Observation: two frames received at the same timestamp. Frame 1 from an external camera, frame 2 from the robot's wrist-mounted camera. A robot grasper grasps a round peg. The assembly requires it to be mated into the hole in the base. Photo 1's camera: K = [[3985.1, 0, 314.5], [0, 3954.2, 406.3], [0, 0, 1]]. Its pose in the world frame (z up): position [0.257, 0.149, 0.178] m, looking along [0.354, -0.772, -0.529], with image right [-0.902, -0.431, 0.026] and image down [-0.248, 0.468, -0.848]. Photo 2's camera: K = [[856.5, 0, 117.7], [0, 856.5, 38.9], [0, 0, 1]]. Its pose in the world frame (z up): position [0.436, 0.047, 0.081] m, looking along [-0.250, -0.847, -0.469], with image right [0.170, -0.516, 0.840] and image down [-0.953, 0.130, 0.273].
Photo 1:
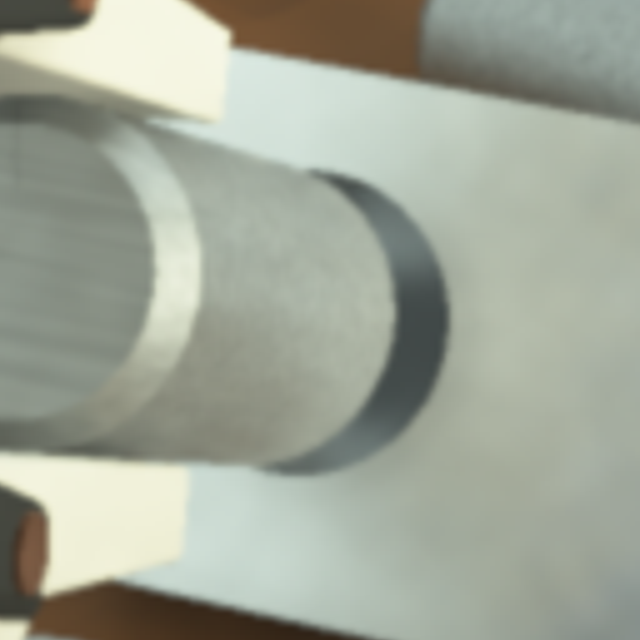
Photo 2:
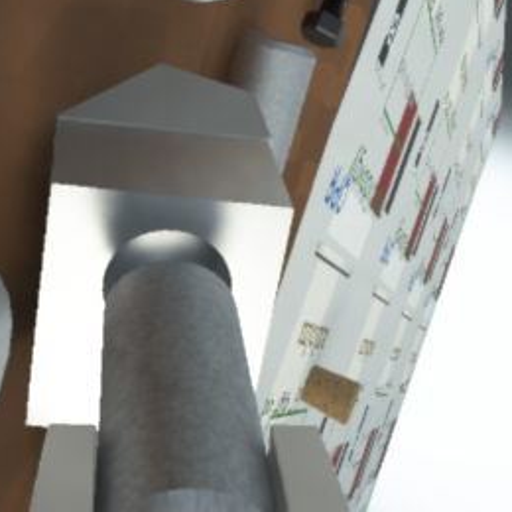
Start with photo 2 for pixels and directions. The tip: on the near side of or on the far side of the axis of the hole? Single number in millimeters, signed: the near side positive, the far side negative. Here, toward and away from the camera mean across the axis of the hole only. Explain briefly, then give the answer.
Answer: Photo 2: tip at [169, 311], hole at [166, 287]
Photo 1: tip at [253, 313], hole at [298, 322]
Let g be the gap along the axis, d the offset away from photo 2's camera, and s the offset to the right in photo 2
s ≈ 0.1 mm
In photo 2 it looks 3.6 mm out along the axis: 0.59 g + 0.81 d = 3.6
In photo 1 it looks 3.2 mm out along the axis: 0.28 g - 0.93 d + 0.24 s = 3.2
Solving: g = 7.6 mm, d = -1.1 mm
Answer: 1.1
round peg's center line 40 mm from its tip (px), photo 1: [55, 278]
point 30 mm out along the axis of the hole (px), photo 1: [170, 291]
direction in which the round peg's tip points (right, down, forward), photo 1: [0.28, 0.03, 0.96]
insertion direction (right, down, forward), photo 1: [0.27, 0.05, 0.96]
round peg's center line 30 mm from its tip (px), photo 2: [181, 458]
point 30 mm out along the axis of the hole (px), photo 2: [180, 421]
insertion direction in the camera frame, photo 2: [-0.01, -0.33, 0.94]
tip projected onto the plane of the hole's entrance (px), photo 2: [166, 282]
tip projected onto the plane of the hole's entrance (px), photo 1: [283, 321]
